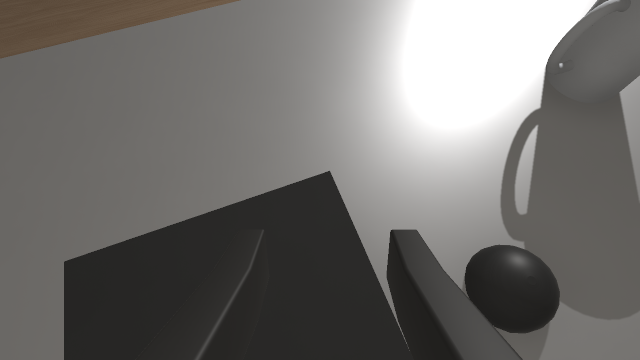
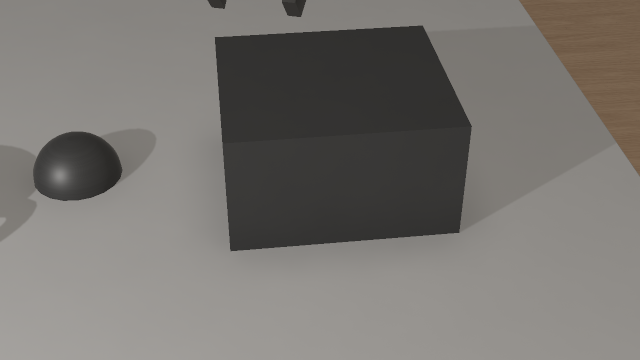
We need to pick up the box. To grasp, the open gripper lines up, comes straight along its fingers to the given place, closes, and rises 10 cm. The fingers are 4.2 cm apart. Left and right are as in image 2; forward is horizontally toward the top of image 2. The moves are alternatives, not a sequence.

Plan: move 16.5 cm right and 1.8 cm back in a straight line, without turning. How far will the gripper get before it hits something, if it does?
All the way

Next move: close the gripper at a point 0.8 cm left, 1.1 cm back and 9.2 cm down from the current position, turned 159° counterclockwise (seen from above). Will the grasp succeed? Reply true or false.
false
